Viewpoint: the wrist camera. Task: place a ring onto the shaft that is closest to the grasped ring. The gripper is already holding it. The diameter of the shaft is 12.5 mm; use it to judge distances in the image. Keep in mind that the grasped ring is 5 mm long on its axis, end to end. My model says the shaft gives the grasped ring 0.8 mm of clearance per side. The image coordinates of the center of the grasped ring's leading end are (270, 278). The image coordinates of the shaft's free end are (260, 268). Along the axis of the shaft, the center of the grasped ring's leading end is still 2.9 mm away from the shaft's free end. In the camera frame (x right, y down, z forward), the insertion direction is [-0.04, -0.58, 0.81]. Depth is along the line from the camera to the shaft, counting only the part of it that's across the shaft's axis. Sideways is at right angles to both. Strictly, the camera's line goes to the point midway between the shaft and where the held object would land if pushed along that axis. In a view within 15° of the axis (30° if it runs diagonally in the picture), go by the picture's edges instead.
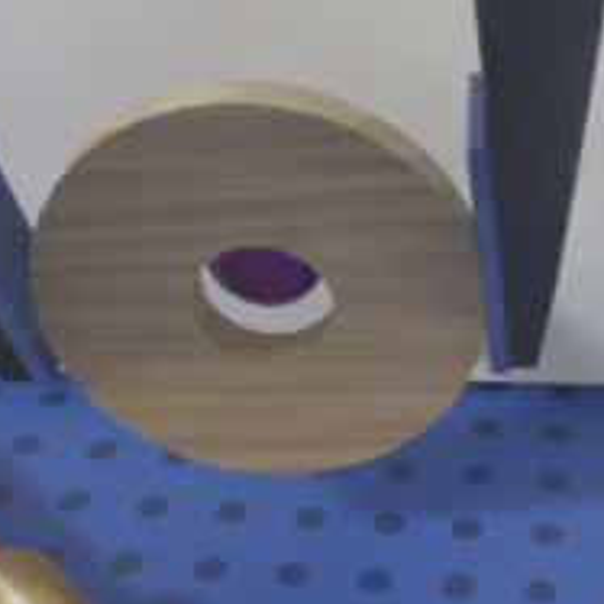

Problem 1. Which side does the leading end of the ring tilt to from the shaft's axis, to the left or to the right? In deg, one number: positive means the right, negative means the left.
-1

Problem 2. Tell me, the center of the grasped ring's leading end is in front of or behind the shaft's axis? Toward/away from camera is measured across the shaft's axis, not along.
In front

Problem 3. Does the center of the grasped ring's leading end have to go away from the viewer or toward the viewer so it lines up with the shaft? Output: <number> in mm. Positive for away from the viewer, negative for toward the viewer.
1

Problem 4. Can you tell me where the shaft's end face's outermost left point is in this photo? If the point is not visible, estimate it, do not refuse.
(220, 256)

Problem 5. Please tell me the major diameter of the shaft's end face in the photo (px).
83 px

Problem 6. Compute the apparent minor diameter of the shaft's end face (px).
66 px

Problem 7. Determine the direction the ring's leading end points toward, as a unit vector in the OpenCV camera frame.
[-0.05, -0.58, 0.81]

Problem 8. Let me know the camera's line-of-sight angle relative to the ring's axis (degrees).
35°

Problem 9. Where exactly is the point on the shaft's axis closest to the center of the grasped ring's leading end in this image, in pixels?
(256, 283)

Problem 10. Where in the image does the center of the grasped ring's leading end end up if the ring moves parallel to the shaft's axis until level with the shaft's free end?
(274, 262)
